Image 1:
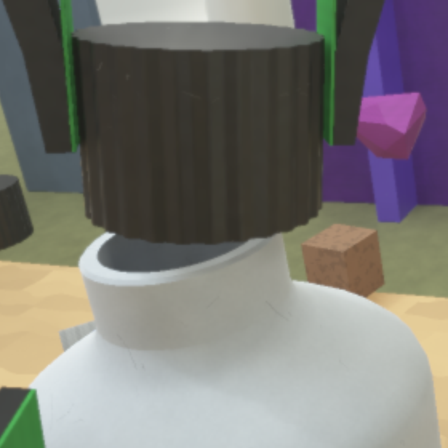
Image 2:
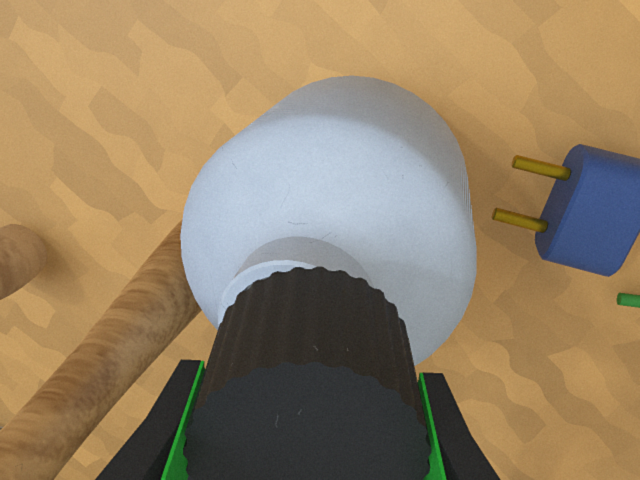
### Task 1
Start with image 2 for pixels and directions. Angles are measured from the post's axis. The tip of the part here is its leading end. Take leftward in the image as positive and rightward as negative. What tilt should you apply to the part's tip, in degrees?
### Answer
-10°
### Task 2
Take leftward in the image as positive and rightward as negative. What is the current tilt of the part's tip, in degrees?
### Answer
10°
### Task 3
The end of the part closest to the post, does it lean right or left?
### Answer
It leans left.
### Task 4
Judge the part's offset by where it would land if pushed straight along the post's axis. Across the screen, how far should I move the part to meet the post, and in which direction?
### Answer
6 mm to the left
